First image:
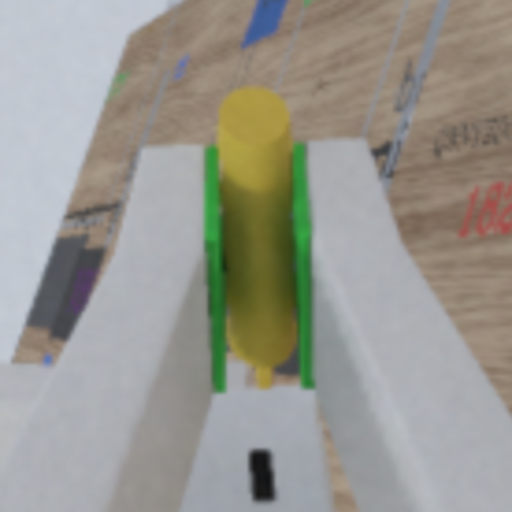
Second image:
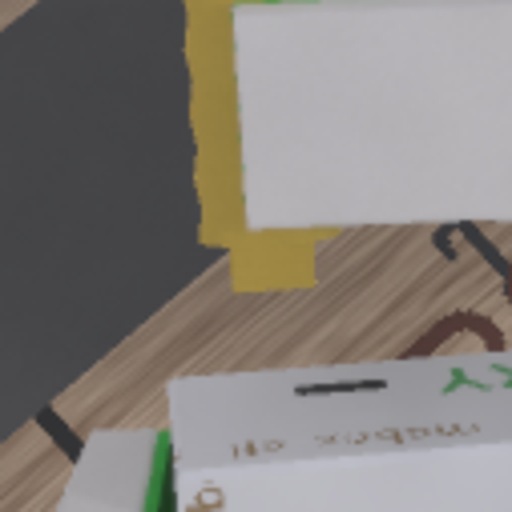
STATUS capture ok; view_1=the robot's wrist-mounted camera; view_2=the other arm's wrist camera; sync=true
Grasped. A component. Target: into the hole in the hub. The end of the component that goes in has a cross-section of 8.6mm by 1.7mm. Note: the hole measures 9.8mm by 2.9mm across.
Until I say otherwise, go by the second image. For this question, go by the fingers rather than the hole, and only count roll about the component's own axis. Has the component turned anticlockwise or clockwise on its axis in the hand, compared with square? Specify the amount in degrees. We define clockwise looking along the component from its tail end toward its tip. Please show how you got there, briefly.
Across its tip, its midline runs from (234, 291) to (313, 285)
Square in the fingers, that would run from (234, 290) to (313, 285)
So it's rolled about 2° anticlockwise
Final answer: Anticlockwise, 2 degrees
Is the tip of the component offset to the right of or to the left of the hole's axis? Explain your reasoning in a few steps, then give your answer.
Tip at (273, 288), hole at (341, 387)
Gap along the axis ≈ 11.2 mm
Pushed straight in, it lands at (280, 389)
Its miss has a component of 61.1 px to the left
Scale that way ≈ 9.53 px/mm
Offset = 61.1 / 9.53 = 6.4 mm
Final answer: Left
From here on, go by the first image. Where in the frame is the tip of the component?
(263, 368)
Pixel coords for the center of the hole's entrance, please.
(261, 475)
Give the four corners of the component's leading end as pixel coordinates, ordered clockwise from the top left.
(254, 348), (267, 348), (272, 389), (258, 390)
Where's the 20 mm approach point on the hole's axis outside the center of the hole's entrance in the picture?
(256, 341)
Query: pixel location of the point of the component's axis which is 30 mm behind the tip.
(255, 152)
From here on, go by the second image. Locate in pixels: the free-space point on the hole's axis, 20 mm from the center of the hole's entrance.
(331, 203)
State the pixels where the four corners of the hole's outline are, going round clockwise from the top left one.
(293, 386), (385, 378), (389, 388), (295, 395)
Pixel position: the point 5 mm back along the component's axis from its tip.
(270, 241)
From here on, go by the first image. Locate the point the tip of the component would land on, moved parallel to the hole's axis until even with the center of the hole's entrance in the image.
(265, 441)
